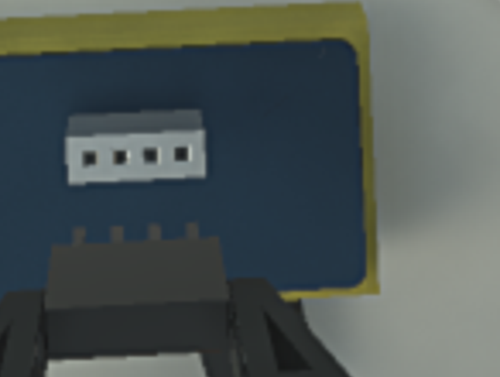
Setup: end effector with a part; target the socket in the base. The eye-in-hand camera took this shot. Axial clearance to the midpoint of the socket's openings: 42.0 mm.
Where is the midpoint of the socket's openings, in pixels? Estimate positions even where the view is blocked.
[136, 157]
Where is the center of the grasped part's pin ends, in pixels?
[135, 230]
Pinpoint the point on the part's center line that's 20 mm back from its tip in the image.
[137, 292]
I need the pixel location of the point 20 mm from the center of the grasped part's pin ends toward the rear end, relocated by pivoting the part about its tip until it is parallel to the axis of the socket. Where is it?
[137, 292]
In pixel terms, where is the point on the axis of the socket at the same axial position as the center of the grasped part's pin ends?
[138, 257]
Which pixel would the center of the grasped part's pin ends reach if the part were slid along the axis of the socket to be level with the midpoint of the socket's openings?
[134, 134]
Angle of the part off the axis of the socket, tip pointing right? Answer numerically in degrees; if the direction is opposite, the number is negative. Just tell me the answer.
0
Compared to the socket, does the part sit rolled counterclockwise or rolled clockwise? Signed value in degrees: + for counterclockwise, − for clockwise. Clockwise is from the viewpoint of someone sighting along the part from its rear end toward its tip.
0
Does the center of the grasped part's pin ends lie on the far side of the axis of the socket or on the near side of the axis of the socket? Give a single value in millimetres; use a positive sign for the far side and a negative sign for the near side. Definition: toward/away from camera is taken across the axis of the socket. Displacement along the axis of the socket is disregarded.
-4
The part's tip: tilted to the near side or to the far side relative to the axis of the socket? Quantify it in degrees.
0 deg
